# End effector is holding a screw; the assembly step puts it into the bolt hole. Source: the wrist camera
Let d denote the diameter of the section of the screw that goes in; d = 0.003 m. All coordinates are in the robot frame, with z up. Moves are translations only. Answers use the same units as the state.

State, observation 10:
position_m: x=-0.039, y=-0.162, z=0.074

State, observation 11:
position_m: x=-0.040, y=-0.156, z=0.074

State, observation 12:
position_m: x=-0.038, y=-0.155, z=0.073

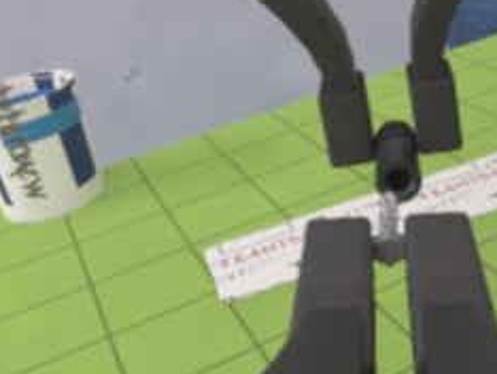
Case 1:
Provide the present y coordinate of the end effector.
-0.155 m

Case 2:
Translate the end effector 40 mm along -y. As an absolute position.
x=-0.038, y=-0.195, z=0.073

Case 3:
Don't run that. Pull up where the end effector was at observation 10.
x=-0.039, y=-0.162, z=0.074
